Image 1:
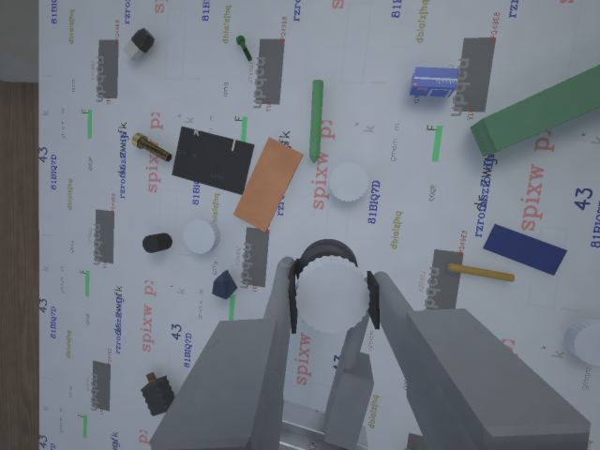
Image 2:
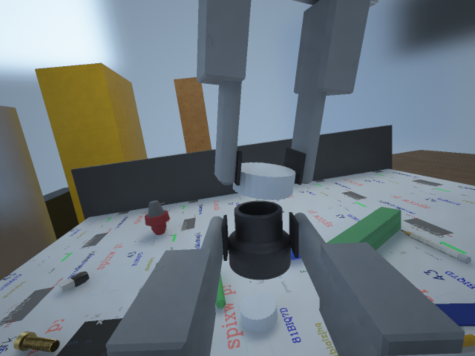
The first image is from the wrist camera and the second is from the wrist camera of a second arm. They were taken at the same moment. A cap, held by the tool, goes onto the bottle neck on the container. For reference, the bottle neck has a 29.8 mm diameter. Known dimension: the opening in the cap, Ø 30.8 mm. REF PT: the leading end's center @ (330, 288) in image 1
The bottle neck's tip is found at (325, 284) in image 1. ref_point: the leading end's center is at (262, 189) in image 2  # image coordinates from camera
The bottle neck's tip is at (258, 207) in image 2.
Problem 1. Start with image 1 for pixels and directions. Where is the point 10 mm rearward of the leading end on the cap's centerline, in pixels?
(332, 296)
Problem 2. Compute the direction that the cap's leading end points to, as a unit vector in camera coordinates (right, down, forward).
[0.01, -0.19, 0.98]
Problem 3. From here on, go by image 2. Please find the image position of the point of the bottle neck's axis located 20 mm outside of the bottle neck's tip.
(257, 176)
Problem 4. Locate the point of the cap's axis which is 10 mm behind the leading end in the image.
(264, 173)
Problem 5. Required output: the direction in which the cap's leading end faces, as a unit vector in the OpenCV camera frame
[-0.08, 0.96, 0.26]
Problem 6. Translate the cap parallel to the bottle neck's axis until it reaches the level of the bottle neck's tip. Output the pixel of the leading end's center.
(263, 206)
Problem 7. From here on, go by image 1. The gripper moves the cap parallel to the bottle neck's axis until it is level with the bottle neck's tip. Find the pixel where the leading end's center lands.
(331, 282)
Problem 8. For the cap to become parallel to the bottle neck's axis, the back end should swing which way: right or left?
Left
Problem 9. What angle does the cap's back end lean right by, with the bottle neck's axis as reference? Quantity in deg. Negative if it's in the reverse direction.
7
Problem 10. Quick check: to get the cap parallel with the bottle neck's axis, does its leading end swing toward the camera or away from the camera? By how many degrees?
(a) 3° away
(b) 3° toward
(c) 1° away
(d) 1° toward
a
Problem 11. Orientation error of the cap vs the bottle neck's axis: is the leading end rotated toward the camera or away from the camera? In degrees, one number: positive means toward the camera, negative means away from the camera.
3
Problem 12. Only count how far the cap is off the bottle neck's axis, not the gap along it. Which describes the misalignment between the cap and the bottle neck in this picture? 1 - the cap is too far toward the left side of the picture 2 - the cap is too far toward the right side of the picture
2
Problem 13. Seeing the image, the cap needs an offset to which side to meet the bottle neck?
The left
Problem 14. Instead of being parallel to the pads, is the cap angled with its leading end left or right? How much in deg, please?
0°
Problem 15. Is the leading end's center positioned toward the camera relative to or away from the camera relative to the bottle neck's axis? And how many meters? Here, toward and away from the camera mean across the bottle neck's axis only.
0.002 m toward
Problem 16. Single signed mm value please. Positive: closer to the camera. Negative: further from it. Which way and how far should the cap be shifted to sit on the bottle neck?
-2
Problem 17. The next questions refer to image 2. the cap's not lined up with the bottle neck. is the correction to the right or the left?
to the left
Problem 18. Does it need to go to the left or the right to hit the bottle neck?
left
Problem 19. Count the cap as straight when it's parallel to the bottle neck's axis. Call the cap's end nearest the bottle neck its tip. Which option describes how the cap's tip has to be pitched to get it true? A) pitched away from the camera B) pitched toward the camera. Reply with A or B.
B
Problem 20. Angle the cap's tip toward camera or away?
toward
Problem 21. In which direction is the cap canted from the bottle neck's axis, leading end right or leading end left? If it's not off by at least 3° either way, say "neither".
Left
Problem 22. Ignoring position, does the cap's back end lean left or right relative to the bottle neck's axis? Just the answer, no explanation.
Right
